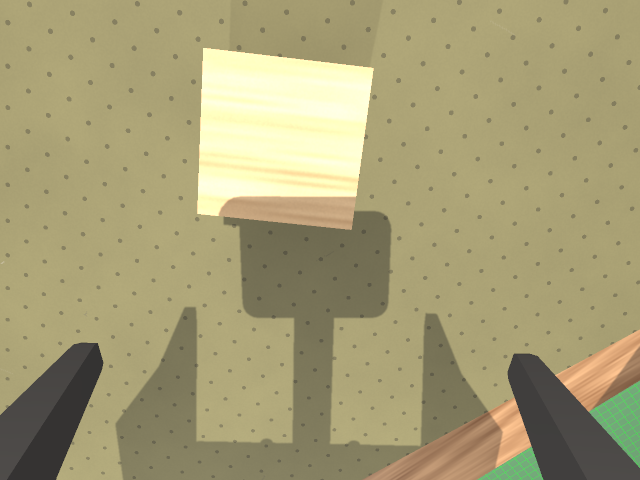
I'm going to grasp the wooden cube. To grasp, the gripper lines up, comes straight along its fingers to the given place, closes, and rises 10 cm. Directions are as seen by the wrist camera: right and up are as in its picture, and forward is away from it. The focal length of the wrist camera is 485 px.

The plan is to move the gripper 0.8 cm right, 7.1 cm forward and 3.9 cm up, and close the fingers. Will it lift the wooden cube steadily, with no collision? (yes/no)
no

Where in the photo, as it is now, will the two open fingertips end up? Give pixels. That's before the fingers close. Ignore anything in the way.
(210, 201) and (456, 209)

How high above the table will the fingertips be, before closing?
1.8 cm

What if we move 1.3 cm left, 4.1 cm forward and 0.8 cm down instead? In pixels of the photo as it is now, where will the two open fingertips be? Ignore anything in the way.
(117, 349) and (414, 356)
